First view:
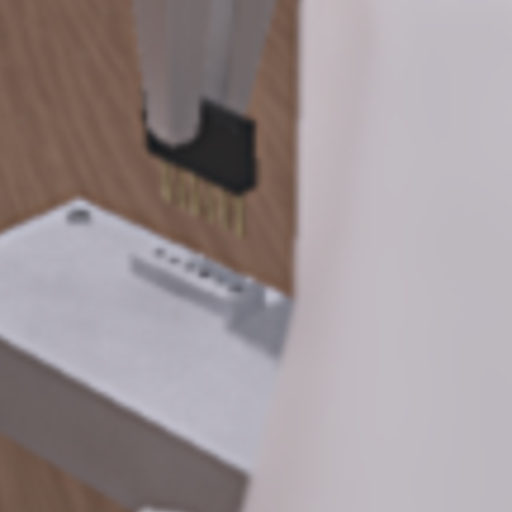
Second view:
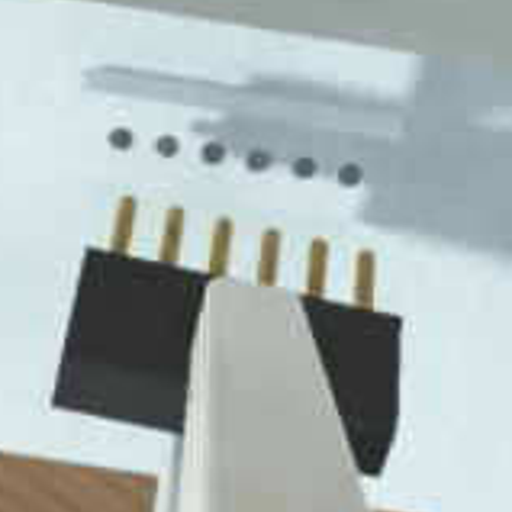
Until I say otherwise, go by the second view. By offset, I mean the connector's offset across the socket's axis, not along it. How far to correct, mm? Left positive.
1.4 mm

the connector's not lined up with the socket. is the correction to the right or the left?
to the left

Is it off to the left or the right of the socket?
right

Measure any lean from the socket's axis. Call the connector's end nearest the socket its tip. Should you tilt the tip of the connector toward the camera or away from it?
away

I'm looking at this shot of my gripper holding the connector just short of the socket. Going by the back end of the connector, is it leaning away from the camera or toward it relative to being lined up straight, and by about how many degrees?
Away from the camera, 6°

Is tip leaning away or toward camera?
toward

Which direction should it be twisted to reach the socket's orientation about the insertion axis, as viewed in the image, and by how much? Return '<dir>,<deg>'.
counterclockwise,4
